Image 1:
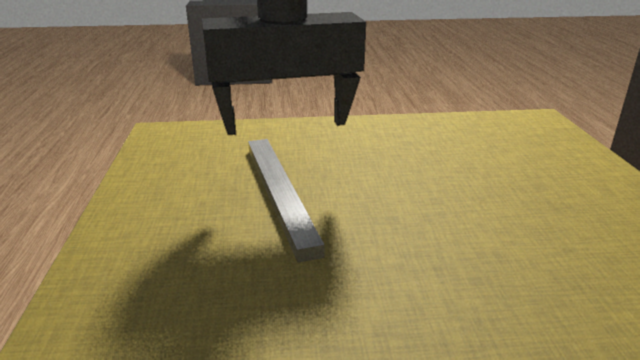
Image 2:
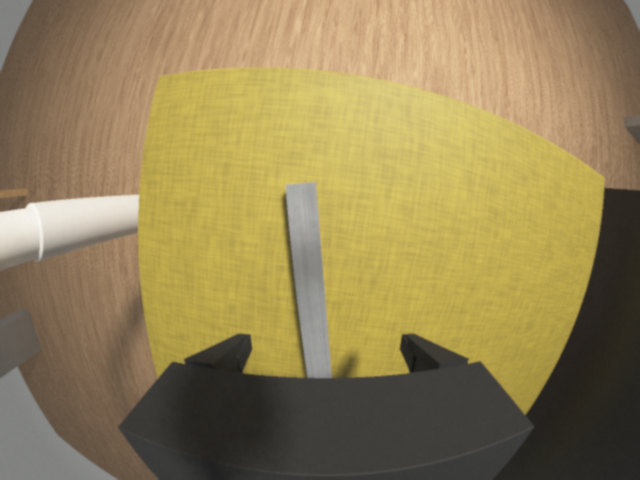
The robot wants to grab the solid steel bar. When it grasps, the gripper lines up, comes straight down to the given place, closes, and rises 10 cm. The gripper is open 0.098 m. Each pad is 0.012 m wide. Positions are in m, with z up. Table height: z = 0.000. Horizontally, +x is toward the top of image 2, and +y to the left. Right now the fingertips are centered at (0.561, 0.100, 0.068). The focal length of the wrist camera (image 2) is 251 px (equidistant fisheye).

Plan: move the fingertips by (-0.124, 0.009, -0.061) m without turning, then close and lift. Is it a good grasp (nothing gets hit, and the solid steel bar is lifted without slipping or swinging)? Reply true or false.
false

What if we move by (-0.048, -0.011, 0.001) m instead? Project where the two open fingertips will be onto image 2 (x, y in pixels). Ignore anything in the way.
(274, 394) and (404, 392)

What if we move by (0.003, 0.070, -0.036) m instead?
(186, 307) and (298, 315)
